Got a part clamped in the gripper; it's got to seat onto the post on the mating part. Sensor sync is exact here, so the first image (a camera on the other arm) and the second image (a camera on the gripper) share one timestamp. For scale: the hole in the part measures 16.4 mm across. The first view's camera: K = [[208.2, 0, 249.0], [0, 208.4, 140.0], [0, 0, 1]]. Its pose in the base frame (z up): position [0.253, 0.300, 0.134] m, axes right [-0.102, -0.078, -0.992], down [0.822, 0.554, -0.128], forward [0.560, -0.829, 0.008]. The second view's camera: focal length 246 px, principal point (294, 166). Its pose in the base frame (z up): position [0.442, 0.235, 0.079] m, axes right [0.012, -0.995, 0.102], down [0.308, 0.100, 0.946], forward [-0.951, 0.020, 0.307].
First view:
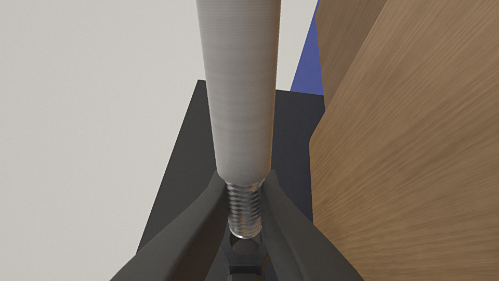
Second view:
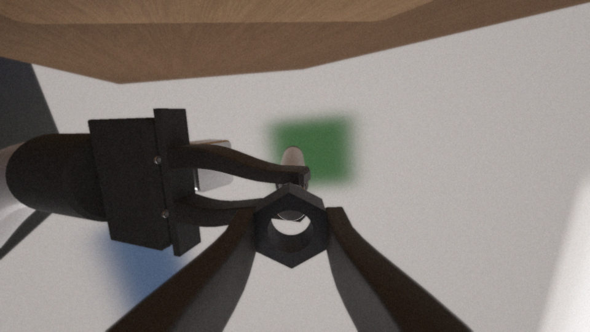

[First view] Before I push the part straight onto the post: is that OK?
Yes. It's lined up and straight, so slide it straight on.
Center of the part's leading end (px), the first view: (245, 238)
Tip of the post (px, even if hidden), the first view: (245, 223)
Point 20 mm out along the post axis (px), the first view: (246, 247)
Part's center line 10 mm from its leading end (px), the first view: (246, 249)
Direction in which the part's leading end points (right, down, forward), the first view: [-0.01, -0.83, -0.56]
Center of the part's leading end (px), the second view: (291, 216)
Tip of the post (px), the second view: (291, 205)
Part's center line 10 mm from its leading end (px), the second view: (290, 227)
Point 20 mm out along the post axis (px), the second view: (290, 224)
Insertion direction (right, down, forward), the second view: [0.00, -0.20, 0.98]
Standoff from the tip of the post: 12.1 mm
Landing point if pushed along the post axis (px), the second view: (291, 205)
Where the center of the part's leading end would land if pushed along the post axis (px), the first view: (245, 223)
